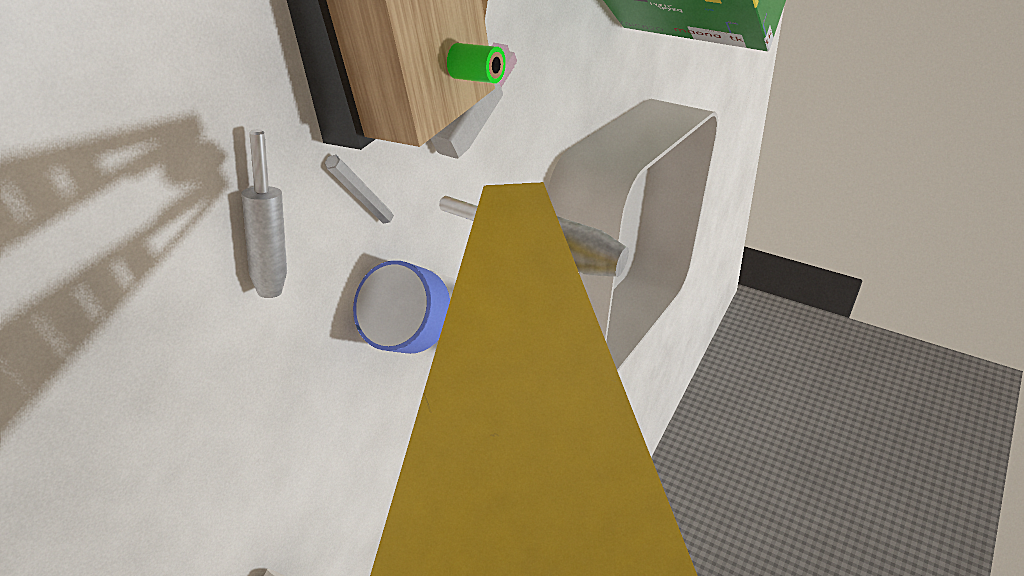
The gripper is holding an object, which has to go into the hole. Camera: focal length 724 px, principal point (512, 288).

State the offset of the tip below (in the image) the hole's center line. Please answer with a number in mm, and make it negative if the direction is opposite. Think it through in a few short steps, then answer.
Tip at (442, 202), hole at (496, 65)
Gap along the axis ≈ 10.3 mm
Pushed straight in, it lands at (411, 195)
Its miss has a component of 141.9 px down in the image
Scale that way ≈ 3.68 px/mm
Offset = 141.9 / 3.68 = 38.6 mm
Final answer: 38.6

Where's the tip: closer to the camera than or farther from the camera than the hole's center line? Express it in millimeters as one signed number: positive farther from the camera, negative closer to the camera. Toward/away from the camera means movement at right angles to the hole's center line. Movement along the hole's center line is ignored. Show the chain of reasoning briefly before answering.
Tip at (442, 202), hole at (496, 65)
Gap along the axis ≈ 10.3 mm
Pushed straight in, it lands at (411, 195)
Its miss has a component of 65.8 px closer to the camera
Scale that way ≈ 2.1 px/mm
Offset = 65.8 / 2.1 = 31.3 mm
Final answer: -31.3

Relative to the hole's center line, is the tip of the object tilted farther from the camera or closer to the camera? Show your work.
Tip at (442, 202)
50 mm back along its center line: (620, 261)
If it were straight, that would be at (620, 242)
The difference has a component of 5.2 px farther from the camera
At about 1.69 px/mm, that's 5.2 / 1.69 = 3.1 mm
Its rear end leans asin(3.1 / 50) = 4° that way, so its tip points closer to the camera
Final answer: Closer

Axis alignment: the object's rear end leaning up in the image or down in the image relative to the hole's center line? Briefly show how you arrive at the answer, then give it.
Tip at (442, 202)
50 mm back along its center line: (620, 261)
If it were straight, that would be at (620, 242)
The difference has a component of 19.8 px down in the image
At about 4.38 px/mm, that's 19.8 / 4.38 = 4.5 mm
Its rear end leans asin(4.5 / 50) = 5° that way, so its tip points up in the image
Final answer: Down
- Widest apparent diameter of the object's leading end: 11 px
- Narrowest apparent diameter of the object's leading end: 6 px
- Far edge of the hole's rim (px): (500, 66)
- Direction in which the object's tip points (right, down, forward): [-0.86, -0.32, 0.40]
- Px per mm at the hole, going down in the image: 3.6
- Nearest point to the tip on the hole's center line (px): (526, 68)
